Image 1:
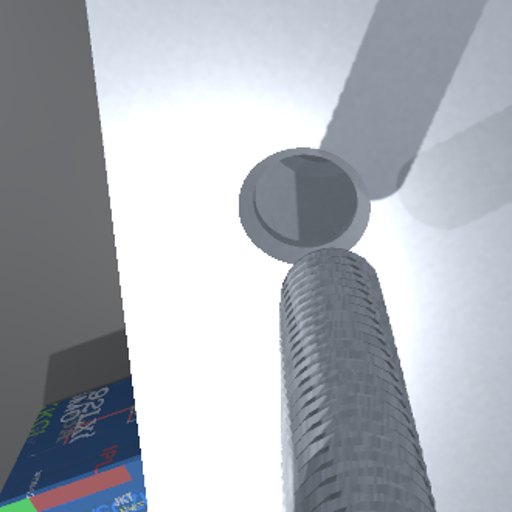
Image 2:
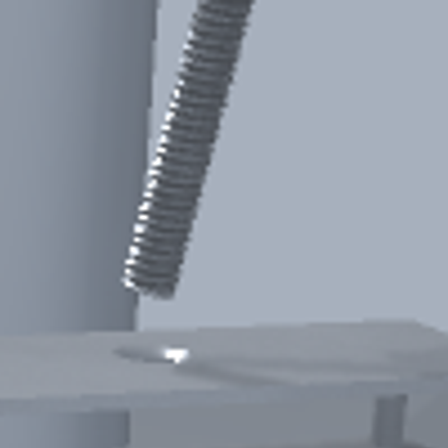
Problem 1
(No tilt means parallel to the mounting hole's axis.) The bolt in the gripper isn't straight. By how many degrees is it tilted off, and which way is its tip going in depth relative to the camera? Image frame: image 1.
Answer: 11°, tip away from the camera

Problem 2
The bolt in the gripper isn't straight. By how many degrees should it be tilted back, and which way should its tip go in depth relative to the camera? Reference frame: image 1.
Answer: 11°, tip toward the camera

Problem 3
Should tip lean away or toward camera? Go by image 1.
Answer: toward

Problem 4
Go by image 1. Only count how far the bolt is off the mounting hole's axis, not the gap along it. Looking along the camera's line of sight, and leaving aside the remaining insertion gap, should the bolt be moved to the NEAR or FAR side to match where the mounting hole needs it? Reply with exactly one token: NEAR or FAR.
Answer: NEAR

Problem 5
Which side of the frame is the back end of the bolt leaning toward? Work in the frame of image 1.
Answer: Right

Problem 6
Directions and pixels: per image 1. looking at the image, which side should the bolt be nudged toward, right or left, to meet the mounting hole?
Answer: left

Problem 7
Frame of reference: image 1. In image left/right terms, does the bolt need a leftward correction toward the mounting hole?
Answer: Yes
